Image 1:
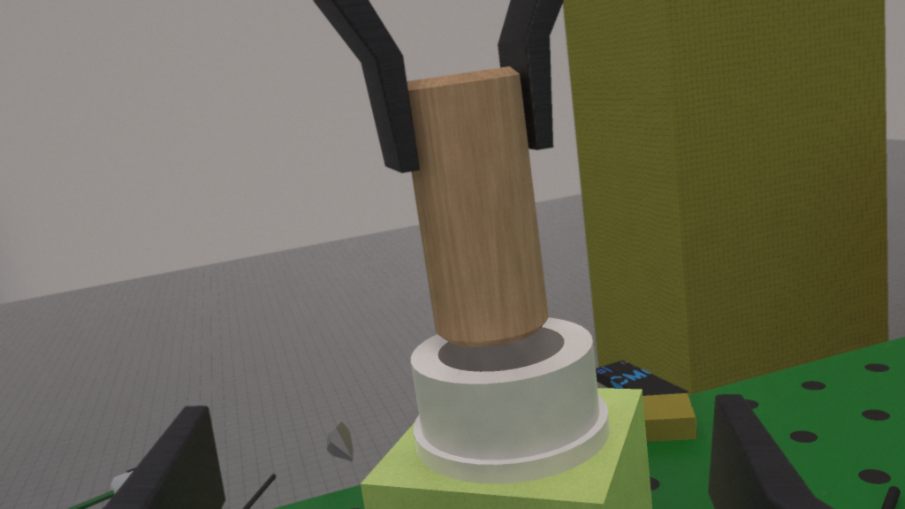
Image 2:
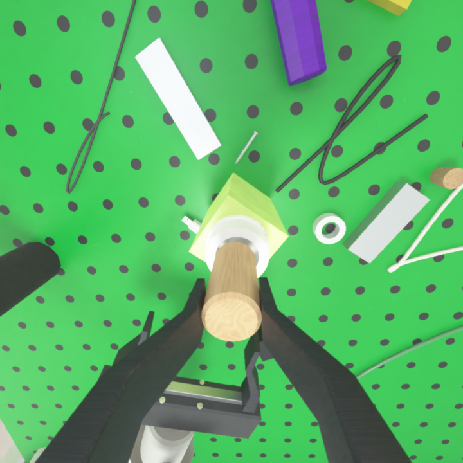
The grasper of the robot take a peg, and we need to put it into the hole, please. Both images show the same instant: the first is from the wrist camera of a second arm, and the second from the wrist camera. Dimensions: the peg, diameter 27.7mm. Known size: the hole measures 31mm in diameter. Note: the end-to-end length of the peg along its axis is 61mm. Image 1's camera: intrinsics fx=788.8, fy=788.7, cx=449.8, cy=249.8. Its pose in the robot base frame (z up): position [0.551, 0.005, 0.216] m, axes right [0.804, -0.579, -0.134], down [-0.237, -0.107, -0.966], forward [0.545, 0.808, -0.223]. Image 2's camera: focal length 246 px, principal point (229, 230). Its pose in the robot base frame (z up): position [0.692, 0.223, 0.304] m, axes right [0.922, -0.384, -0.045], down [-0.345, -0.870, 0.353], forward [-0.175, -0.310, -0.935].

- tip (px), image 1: (492, 329)
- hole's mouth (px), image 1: (500, 346)
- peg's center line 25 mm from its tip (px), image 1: (479, 229)
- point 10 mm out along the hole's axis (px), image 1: (495, 307)
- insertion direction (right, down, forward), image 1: [0.13, 0.97, 0.22]
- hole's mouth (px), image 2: (237, 257)
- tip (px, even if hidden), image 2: (235, 259)
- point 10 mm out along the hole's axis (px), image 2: (236, 264)
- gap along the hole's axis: 4.5 mm
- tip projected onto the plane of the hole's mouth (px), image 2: (235, 256)
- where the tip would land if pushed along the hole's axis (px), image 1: (494, 346)
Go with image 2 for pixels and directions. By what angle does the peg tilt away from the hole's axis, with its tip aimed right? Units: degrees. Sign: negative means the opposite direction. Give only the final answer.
0.3
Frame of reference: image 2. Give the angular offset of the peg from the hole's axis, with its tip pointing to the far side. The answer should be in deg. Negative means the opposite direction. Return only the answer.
0.6
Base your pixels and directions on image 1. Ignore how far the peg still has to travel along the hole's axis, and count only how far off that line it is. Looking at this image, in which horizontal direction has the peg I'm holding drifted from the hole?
To the left.
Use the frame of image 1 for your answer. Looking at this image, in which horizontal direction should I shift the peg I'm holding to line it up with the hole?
To the right.
